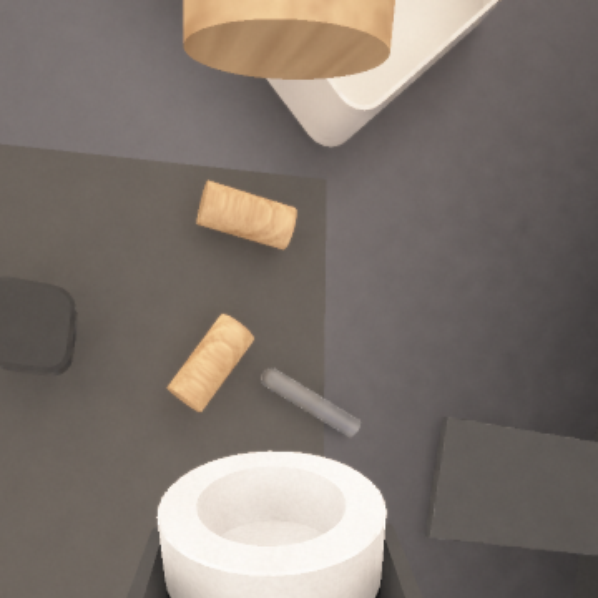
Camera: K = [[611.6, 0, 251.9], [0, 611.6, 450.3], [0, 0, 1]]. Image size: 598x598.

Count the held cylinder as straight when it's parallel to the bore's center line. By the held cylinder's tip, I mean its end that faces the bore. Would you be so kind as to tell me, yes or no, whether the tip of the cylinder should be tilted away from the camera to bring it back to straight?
Yes
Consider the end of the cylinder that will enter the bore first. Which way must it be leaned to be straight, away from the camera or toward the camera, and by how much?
Away from the camera, 8.2°
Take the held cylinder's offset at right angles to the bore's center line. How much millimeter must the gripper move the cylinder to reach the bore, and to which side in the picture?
3 mm to the left
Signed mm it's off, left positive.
-3 mm
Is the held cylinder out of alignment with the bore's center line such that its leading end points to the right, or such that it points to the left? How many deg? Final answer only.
4.2° left
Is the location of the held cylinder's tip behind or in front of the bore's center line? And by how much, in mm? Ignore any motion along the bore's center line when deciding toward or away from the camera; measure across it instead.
3 mm in front
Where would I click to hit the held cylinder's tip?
(286, 53)
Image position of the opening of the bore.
(270, 502)
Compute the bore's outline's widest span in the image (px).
150
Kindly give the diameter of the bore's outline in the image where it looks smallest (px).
80
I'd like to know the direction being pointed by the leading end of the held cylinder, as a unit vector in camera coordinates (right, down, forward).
[-0.04, 0.94, 0.33]
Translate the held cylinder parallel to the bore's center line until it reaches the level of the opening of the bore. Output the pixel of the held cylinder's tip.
(290, 509)
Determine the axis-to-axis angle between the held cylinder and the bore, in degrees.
9.2
